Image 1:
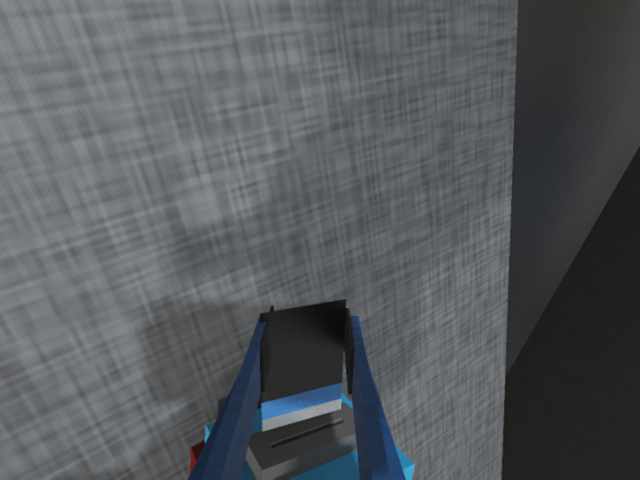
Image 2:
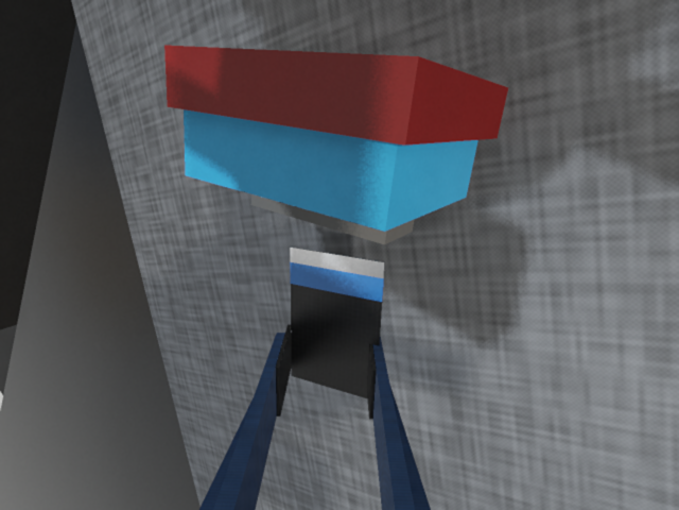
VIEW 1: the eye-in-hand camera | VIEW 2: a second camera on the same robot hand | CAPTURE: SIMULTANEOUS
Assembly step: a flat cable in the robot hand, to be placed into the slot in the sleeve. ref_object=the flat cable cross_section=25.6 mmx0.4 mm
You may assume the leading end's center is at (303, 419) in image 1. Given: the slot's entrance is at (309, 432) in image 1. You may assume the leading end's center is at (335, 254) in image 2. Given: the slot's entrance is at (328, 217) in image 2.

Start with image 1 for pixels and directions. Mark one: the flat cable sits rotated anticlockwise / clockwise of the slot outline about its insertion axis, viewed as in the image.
clockwise
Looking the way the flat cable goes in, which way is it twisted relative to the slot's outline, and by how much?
Clockwise, 9°
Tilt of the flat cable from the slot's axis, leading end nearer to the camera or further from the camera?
Further
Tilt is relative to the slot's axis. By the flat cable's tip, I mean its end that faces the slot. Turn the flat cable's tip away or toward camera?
toward
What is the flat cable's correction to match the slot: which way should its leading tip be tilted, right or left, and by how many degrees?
Left, 4 degrees
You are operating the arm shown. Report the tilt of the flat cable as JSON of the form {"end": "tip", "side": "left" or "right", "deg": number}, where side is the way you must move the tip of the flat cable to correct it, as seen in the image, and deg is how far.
{"end": "tip", "side": "left", "deg": 4}
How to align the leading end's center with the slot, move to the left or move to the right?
Right
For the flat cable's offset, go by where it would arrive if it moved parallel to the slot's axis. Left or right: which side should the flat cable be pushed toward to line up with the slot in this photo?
right
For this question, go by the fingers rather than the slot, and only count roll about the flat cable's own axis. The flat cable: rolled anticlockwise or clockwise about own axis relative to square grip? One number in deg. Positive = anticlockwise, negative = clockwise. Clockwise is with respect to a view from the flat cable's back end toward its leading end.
24
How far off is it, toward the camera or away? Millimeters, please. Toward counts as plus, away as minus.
+4 mm
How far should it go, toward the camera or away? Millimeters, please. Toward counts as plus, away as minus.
-4 mm
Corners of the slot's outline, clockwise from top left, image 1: (270, 444), (341, 418), (344, 421), (272, 447)
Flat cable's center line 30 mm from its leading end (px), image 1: (304, 332)
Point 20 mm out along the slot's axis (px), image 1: (315, 377)
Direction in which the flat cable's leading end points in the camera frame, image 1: [-0.03, 0.95, 0.30]
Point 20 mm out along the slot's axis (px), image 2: (321, 290)
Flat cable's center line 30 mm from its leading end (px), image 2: (332, 361)
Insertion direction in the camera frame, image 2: [0.10, -0.93, -0.35]
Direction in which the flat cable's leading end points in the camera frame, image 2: [0.03, -0.95, -0.30]
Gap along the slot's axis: 8 mm
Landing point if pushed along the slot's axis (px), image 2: (338, 223)
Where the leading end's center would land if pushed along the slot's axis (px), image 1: (300, 441)
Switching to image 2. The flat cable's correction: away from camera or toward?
Away from the camera.
